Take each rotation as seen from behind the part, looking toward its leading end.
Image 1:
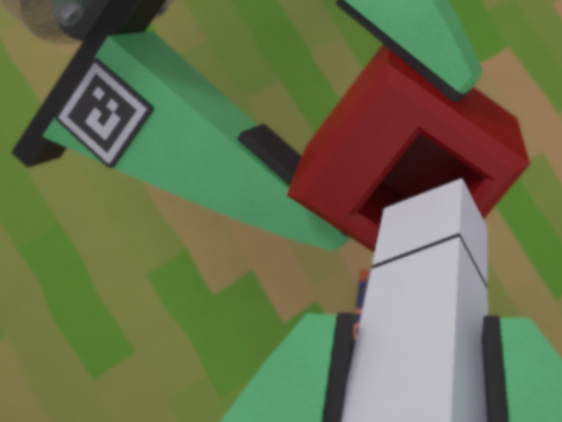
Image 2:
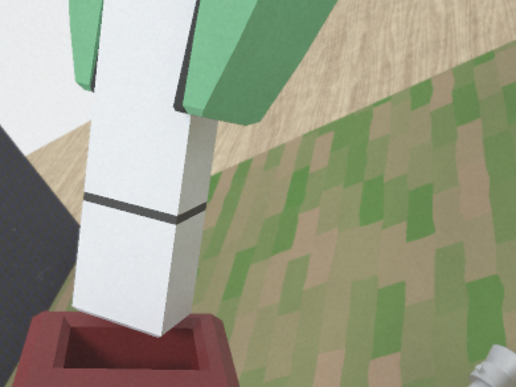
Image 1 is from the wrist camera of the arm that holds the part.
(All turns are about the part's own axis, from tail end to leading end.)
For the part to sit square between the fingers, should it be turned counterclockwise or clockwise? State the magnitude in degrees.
Clockwise, 27 deg
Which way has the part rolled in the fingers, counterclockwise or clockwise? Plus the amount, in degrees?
Counterclockwise, 27 deg
